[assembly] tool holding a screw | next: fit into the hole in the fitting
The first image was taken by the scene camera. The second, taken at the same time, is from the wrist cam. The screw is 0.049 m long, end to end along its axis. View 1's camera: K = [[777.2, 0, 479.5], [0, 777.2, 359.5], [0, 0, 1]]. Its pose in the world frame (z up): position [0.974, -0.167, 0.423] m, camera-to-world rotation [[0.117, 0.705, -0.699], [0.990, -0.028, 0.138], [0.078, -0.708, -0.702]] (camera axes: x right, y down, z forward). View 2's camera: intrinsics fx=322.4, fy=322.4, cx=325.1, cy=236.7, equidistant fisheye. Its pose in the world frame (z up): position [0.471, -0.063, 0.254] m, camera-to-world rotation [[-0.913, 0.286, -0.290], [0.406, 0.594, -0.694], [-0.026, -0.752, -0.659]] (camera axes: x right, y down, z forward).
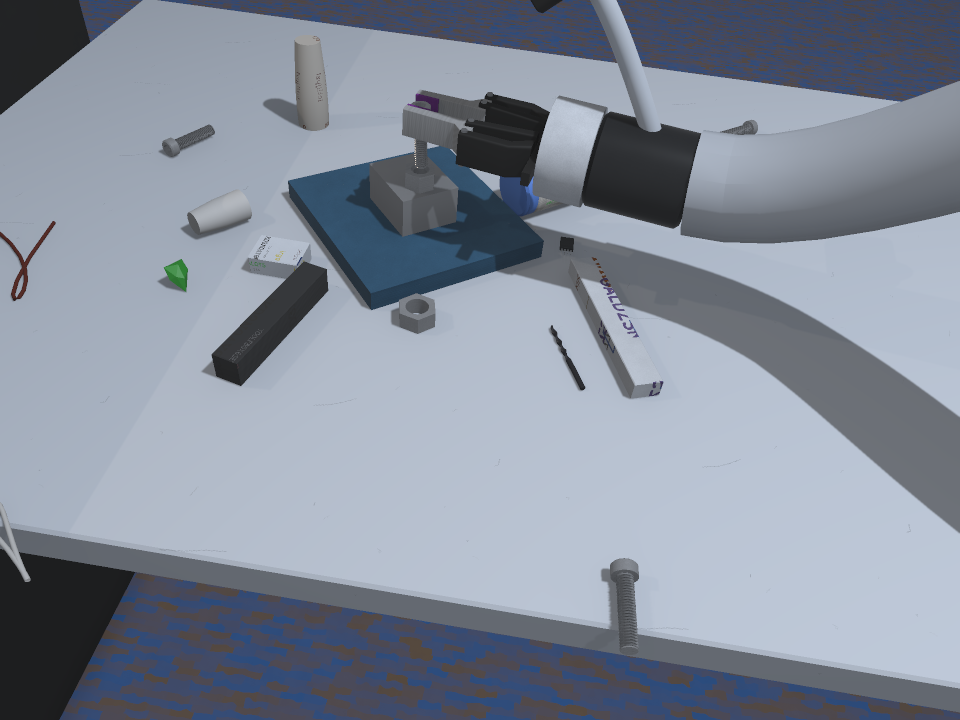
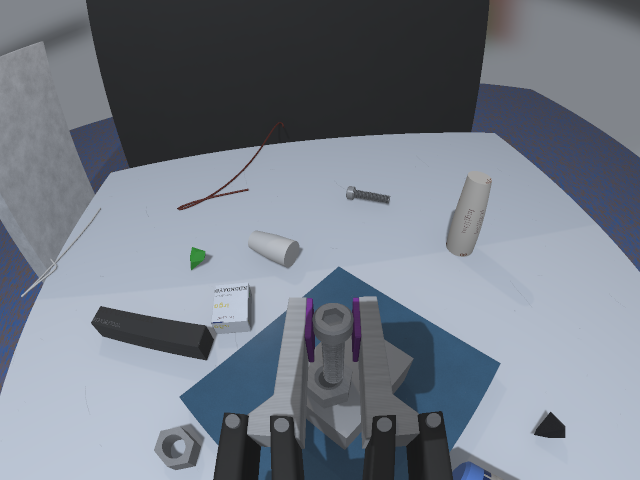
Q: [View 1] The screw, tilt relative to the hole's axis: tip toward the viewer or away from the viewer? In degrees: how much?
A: 1.0° toward
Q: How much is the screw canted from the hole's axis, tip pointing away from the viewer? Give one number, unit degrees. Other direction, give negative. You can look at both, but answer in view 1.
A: -1.0
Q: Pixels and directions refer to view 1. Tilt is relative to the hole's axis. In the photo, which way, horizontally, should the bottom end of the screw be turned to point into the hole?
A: Left
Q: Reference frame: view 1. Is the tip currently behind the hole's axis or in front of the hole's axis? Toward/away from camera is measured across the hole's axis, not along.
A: Behind
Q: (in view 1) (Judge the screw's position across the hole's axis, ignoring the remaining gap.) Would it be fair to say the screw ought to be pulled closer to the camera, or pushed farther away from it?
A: pulled
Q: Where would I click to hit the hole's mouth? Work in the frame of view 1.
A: (420, 169)
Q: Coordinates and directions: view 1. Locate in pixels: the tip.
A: (421, 165)
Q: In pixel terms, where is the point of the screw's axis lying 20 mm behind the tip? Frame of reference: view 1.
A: (420, 141)
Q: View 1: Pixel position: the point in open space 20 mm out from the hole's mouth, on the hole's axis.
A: (420, 145)
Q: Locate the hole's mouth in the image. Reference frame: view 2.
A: (328, 376)
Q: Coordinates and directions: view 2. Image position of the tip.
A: (333, 375)
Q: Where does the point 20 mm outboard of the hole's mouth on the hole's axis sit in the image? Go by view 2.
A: (327, 359)
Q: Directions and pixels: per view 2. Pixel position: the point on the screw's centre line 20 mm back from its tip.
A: (333, 355)
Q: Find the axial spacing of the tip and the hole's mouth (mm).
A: 1.7
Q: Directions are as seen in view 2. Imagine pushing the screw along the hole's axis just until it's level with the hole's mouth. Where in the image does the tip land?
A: (333, 376)
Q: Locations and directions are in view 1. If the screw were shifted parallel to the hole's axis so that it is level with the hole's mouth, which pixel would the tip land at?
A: (421, 167)
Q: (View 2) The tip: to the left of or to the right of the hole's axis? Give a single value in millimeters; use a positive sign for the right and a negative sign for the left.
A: 2.4
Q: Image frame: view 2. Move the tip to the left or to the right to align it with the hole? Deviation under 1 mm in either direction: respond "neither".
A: Left
